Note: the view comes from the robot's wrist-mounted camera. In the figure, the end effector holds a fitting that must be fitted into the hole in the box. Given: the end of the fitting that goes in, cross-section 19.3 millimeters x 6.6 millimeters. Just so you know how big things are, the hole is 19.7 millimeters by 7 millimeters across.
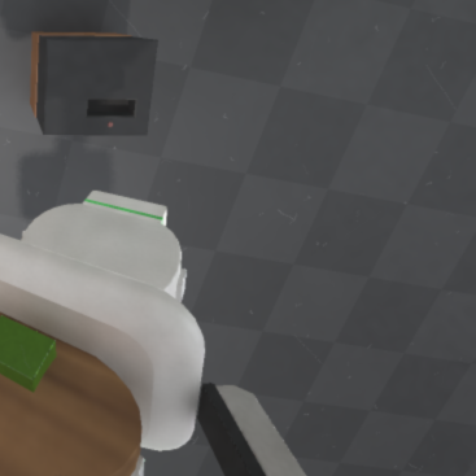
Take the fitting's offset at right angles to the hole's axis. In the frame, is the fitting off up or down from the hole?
down
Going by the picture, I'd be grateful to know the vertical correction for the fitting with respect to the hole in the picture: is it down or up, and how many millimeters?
Up, 13.5 mm
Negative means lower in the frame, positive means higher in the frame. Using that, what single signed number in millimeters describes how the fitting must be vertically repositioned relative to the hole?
+13.5 mm
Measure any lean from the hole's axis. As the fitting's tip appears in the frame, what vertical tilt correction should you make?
Tip tilted down
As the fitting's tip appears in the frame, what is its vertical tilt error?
Tip tilted up
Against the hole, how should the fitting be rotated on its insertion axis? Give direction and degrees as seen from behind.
Clockwise 3°
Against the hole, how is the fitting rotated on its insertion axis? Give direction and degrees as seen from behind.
Anticlockwise 3°
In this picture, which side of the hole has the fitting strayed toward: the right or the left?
It has strayed toward the left.
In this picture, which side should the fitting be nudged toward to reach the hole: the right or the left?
It should be nudged toward the right.
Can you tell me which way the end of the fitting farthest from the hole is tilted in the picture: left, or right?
Left
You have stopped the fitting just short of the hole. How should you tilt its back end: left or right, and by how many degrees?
Right, 34°
